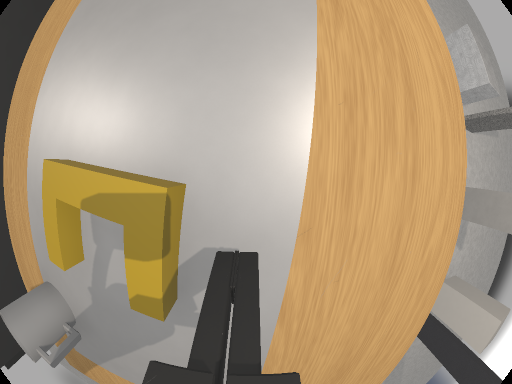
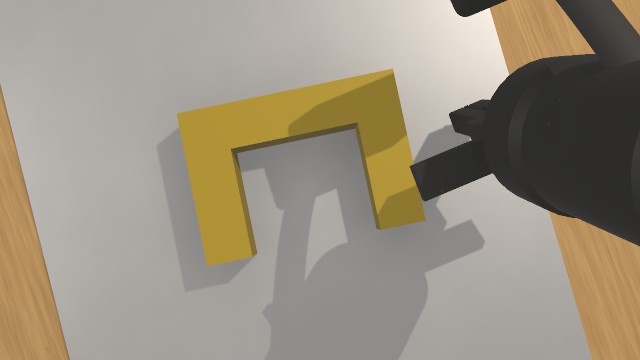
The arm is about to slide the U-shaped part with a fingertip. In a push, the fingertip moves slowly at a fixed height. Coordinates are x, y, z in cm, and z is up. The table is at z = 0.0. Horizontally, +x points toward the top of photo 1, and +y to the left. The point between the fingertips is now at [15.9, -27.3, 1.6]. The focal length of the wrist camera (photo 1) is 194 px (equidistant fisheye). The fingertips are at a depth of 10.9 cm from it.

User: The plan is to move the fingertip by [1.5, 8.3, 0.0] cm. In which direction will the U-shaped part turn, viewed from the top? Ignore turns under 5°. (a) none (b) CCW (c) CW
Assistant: a
